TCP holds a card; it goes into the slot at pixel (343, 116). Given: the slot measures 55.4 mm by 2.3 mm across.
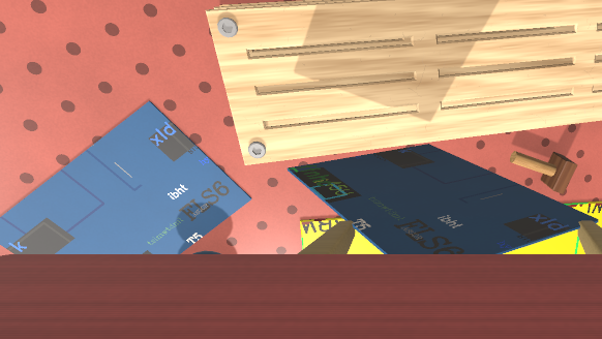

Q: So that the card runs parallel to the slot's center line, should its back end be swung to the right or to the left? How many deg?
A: left, 18°

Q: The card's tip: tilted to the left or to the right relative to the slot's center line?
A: left

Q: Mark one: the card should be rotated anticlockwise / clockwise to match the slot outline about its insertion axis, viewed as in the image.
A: anticlockwise

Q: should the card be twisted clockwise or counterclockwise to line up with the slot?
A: counterclockwise

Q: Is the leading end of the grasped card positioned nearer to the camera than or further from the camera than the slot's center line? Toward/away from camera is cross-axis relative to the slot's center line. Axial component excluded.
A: further

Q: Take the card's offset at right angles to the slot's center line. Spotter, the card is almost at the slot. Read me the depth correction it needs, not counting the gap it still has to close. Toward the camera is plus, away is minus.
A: +11.8 mm
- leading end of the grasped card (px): x=363, y=156
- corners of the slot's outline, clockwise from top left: x=264, y=121, x=416, y=105, x=417, y=111, x=266, y=127
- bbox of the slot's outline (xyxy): [264, 105, 417, 127]

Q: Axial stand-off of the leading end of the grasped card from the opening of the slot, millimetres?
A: Can't tell exactly when looking along the axis: roughly 0 to 18 mm. A side view would settle it.
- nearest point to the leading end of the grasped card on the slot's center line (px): x=347, y=126
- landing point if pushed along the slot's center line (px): x=358, y=144
